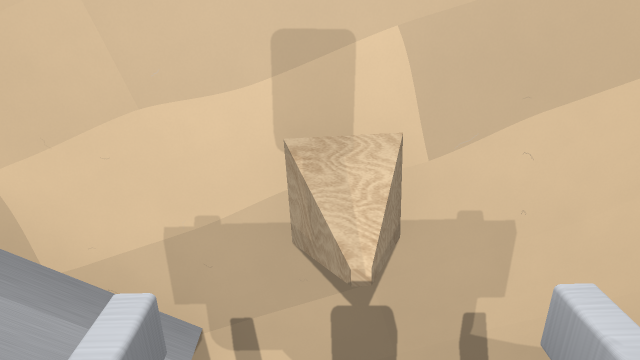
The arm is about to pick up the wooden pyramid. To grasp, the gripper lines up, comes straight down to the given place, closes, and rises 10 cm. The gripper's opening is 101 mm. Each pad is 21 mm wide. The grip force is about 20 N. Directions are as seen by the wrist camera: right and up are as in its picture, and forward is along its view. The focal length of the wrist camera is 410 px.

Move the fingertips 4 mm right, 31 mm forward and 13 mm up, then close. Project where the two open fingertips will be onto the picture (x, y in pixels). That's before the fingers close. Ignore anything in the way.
(209, 253) and (507, 246)

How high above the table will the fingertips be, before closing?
47 mm

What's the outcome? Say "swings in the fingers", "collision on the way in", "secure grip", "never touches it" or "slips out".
secure grip

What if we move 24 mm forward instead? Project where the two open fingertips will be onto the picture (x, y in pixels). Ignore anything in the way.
(191, 297) and (504, 290)

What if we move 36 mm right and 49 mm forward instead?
(307, 279) and (570, 273)

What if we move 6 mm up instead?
(162, 303) and (545, 294)

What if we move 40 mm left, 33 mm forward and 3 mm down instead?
(84, 297) and (378, 291)

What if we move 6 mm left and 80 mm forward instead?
(215, 262) and (435, 258)

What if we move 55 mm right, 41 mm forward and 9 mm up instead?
(358, 260) and (635, 254)

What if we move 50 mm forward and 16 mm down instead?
(212, 321) and (474, 315)
